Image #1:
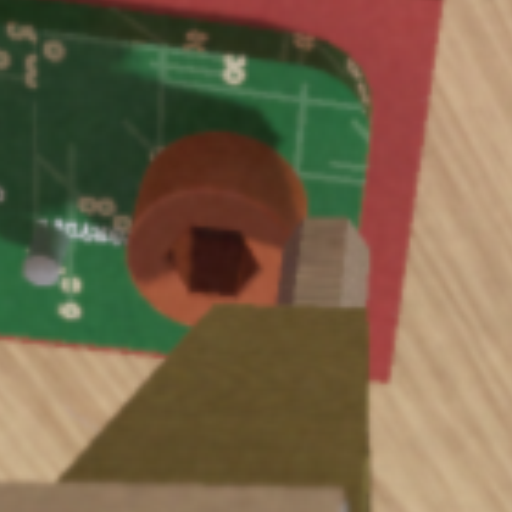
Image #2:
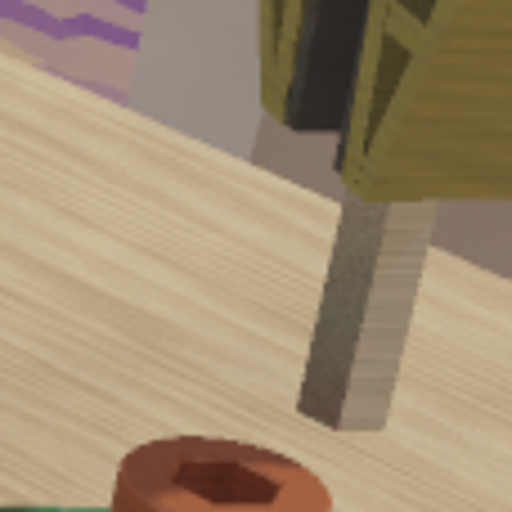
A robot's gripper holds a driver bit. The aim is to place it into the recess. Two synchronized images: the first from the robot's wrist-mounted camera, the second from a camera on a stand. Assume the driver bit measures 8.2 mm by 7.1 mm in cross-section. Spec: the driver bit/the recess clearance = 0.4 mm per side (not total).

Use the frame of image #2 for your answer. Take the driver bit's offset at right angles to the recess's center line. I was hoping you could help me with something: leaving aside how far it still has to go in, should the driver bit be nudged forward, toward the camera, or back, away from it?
forward
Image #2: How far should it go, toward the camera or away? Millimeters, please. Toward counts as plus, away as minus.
+10 mm
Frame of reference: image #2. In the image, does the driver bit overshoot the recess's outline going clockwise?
No.
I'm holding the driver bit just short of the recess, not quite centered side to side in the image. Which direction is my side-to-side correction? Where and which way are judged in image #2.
Leftward.
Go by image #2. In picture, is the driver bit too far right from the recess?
Yes
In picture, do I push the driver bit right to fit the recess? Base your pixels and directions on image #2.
No
